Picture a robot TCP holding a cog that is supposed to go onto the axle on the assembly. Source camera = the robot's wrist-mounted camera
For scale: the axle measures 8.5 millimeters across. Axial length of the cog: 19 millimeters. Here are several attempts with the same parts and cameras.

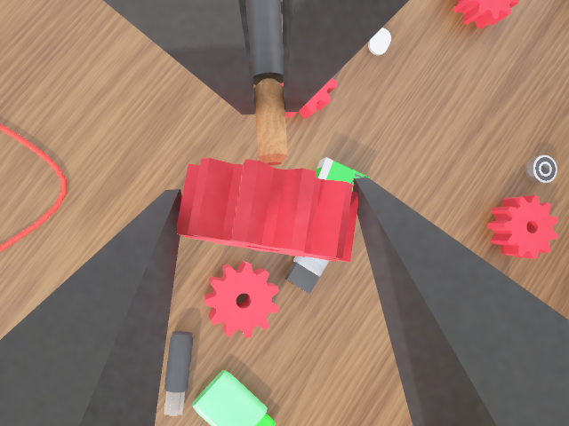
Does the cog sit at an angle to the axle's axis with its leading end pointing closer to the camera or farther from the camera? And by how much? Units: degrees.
1° farther
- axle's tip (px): x=273, y=163

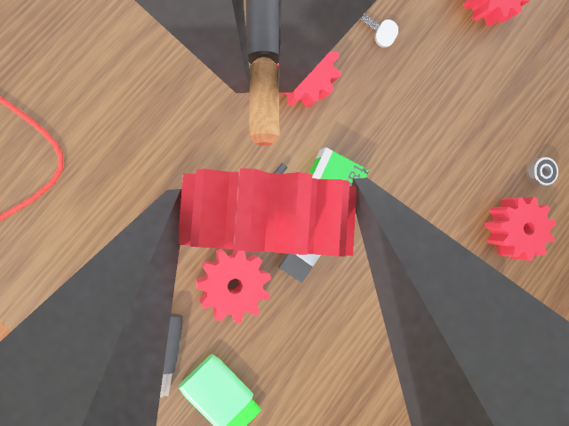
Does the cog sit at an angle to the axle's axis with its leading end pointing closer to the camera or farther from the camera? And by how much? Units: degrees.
1° closer
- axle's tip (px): x=264, y=143

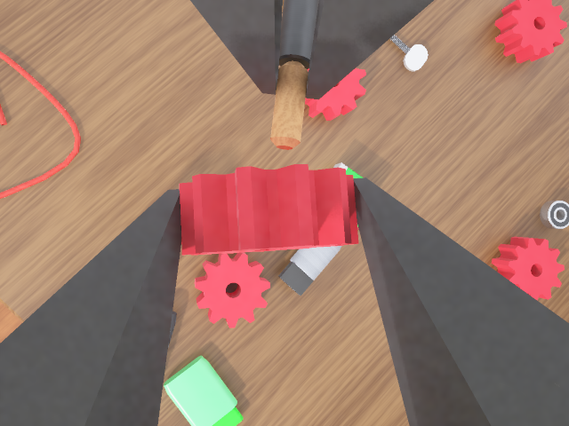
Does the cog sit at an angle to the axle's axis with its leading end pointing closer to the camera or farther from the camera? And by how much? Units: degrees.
0°
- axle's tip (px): x=284, y=147

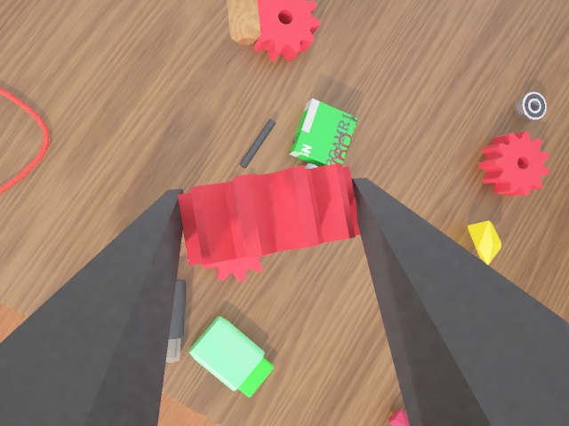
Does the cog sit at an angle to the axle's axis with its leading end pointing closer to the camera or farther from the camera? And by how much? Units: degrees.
2° closer
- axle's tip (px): x=246, y=41

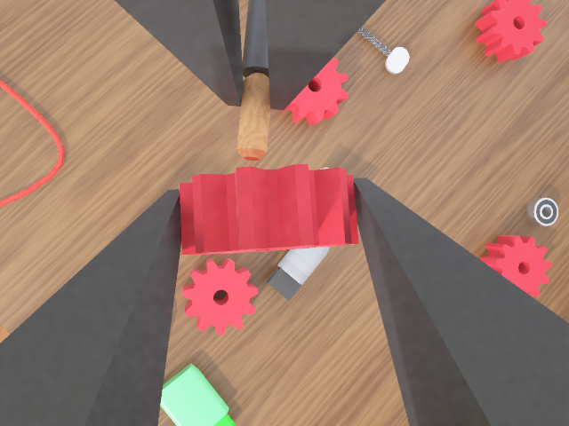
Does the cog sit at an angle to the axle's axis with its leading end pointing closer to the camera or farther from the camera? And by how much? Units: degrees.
0°
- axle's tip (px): x=251, y=158

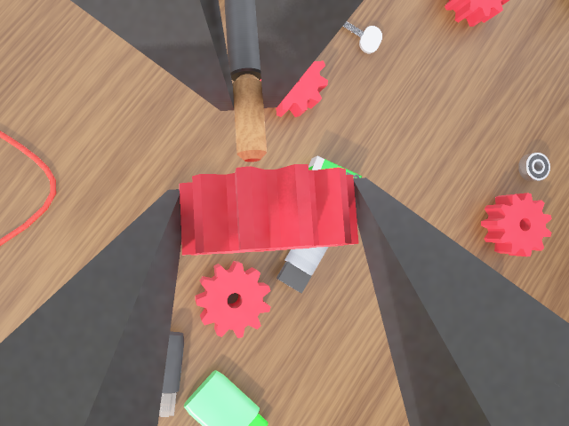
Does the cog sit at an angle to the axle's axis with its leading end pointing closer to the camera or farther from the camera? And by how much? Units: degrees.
0°
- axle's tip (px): x=252, y=160

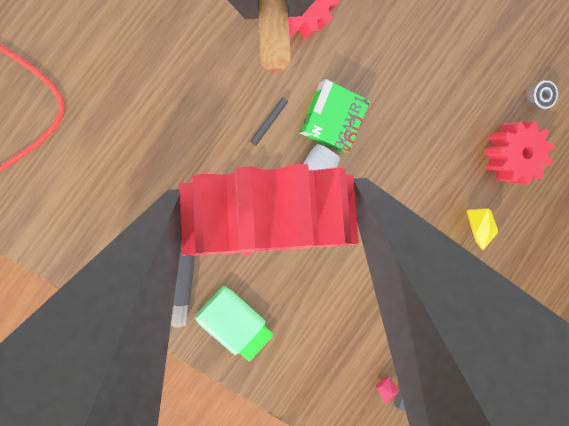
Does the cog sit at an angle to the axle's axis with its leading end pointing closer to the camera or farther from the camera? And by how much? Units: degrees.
8° farther
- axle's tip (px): x=276, y=70
